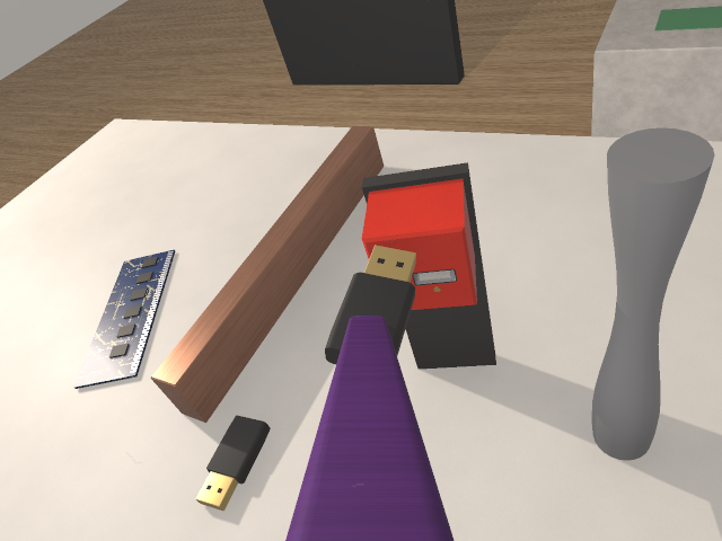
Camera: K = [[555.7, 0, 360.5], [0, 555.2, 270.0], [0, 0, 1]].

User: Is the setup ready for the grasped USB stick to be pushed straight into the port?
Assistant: Not yet. Swing the grasped USB stick's tail end 10.3° right and 2.4° towards the camera, pivoting on its tip. Roll it 13.5° counterclockwise, as seen from its tail end. Move the grasped USB stick 0.0117 m right and 0.0137 m away from the camera. Then guide it straight in.
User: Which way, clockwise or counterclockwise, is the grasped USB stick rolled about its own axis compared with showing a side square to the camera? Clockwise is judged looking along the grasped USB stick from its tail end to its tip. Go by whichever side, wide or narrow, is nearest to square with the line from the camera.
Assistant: Counterclockwise
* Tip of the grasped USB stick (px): (395, 253)
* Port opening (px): (434, 277)
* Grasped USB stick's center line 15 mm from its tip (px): (381, 293)
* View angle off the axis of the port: 45.8°
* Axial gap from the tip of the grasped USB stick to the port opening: 0.0050 m
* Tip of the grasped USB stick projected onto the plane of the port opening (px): (396, 241)
